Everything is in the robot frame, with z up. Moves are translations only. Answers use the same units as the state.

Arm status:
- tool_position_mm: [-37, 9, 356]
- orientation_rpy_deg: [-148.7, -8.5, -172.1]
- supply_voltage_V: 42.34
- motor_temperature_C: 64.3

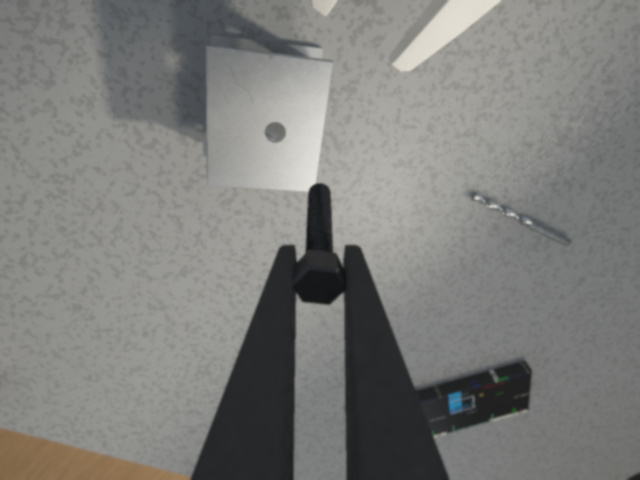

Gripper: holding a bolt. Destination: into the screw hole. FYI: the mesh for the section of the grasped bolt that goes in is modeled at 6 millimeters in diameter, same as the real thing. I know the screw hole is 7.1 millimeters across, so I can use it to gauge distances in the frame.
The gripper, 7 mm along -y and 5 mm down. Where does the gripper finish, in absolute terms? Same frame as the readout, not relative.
[-37, 2, 351]
